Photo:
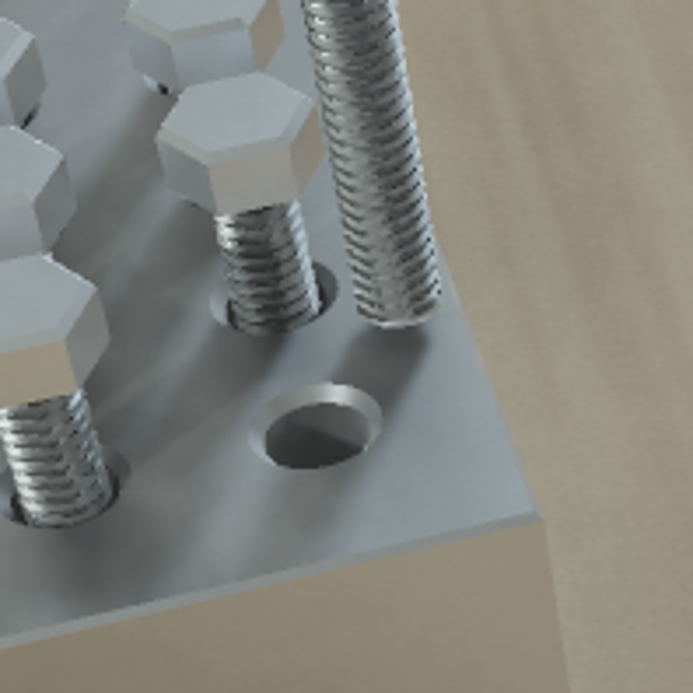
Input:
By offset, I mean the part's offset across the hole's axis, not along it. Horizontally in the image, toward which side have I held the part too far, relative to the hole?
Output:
The right.
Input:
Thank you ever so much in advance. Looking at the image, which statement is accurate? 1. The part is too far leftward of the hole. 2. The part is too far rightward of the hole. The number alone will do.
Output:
2
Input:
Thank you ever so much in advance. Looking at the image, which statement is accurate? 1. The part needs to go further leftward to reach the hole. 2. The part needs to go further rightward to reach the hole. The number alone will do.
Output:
1
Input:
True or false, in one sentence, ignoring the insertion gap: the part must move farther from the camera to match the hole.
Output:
False, it must not move farther from the camera.
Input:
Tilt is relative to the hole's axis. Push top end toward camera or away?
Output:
toward
